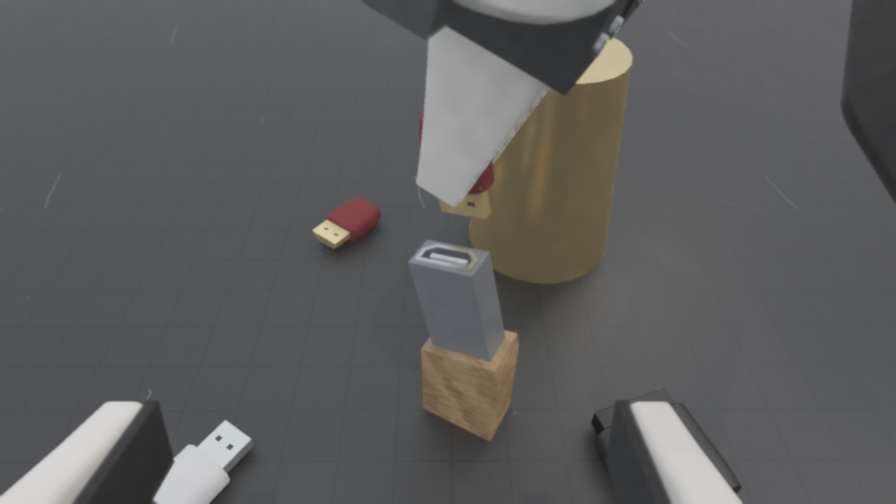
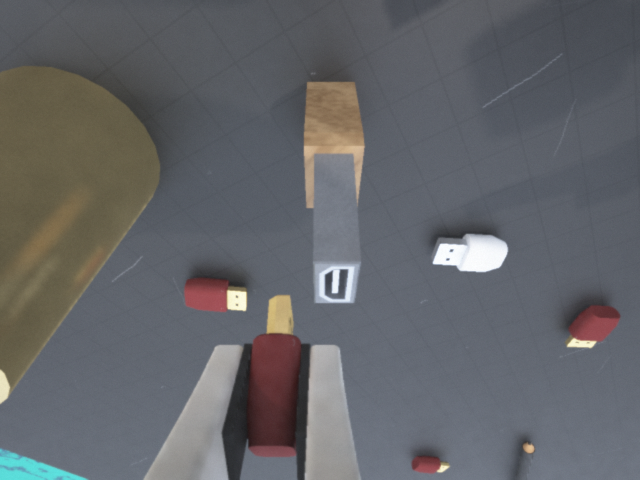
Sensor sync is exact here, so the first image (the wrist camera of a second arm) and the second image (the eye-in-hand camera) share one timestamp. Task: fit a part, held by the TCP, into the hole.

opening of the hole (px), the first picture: [448, 256]
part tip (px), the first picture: [467, 211]
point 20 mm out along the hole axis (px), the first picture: [432, 193]
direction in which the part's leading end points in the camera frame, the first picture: [0.19, 0.78, 0.60]
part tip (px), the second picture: [281, 308]
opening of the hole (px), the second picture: [335, 285]
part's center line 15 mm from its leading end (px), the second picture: [277, 377]
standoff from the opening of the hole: 6.4 mm
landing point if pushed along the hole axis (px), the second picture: [283, 283]
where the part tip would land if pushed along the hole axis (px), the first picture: [471, 229]
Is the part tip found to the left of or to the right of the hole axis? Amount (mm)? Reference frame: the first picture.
7.8 mm right
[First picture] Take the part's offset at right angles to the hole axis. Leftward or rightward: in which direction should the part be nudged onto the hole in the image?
Leftward
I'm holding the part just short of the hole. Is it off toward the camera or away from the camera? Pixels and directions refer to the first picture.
It's off away from the camera.
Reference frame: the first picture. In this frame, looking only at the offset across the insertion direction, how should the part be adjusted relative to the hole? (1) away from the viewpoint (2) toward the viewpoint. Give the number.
2
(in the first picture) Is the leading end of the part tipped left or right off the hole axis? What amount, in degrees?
0°
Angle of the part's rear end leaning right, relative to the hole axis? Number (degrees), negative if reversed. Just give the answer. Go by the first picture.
0
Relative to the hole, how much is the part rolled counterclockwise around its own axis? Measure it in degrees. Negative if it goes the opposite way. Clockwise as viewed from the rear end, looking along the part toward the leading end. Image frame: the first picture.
0
